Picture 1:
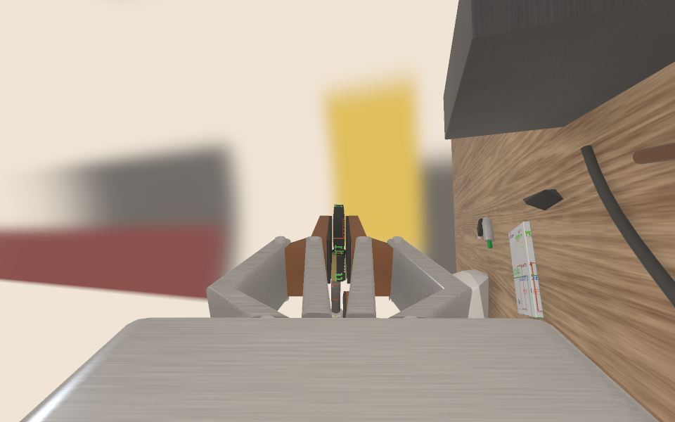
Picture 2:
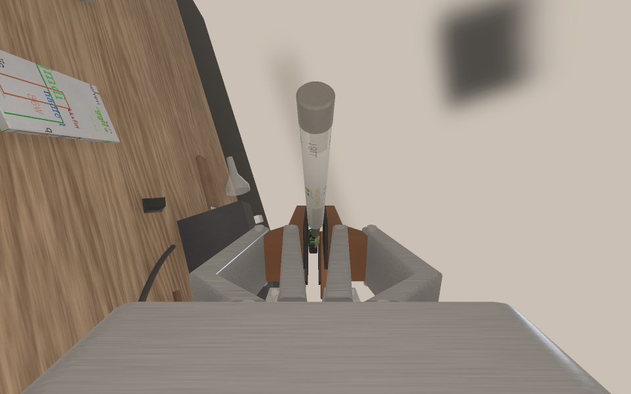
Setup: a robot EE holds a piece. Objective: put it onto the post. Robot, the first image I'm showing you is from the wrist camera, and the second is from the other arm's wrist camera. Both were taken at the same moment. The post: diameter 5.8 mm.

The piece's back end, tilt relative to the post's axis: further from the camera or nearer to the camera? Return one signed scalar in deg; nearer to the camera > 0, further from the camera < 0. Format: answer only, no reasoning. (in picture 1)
0
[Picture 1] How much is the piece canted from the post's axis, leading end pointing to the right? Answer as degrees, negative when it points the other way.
0
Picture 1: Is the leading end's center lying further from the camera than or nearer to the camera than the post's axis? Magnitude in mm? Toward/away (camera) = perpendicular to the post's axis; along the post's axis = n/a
0.7 mm nearer
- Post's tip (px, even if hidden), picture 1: (335, 279)
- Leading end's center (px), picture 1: (338, 277)
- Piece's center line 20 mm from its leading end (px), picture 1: (338, 248)
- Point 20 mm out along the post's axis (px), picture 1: (335, 249)
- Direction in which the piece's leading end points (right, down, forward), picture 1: [0.00, 0.96, 0.28]
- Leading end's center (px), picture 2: (312, 235)
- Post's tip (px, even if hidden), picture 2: (315, 233)
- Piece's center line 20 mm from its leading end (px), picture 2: (313, 242)
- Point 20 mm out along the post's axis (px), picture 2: (315, 240)
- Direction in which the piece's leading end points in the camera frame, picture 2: [0.00, -0.42, -0.91]
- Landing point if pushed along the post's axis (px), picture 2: (312, 234)
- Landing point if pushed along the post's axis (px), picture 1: (338, 280)
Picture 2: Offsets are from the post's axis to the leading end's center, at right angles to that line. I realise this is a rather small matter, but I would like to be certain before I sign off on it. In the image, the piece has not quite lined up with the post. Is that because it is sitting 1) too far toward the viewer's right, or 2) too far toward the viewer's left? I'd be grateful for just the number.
2
